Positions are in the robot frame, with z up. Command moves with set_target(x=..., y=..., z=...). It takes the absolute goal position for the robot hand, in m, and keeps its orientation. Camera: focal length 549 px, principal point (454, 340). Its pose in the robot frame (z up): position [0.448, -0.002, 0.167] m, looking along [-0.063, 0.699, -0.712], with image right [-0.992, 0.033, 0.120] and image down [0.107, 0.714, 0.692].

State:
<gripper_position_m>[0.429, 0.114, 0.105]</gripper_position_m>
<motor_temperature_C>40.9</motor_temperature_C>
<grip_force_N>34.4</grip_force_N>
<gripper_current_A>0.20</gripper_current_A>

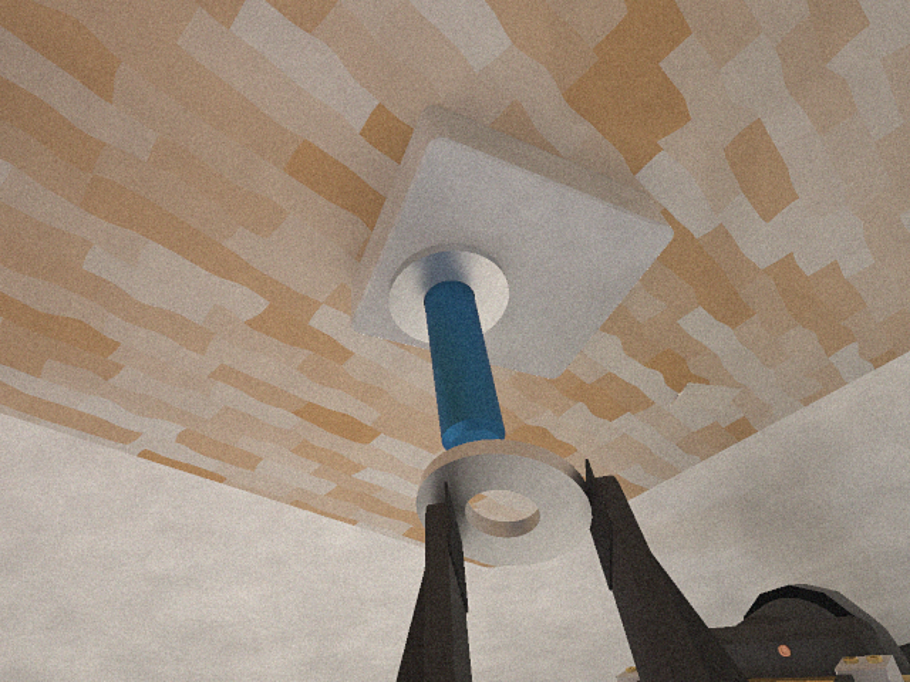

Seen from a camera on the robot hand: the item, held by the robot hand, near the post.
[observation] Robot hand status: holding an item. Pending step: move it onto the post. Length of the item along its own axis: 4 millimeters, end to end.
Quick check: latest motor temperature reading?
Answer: 40.9 C
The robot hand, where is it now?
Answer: [0.429, 0.114, 0.105]
